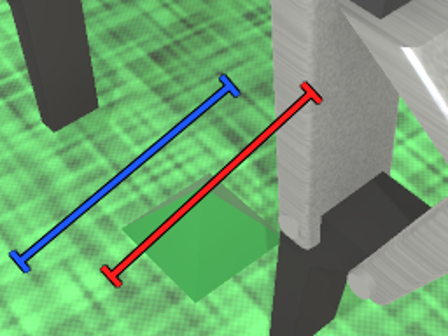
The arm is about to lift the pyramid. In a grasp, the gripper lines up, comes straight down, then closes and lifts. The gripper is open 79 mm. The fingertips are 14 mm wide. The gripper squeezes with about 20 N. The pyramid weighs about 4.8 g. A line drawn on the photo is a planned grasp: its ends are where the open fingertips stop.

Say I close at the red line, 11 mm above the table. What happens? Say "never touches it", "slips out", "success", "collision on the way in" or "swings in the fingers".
slips out
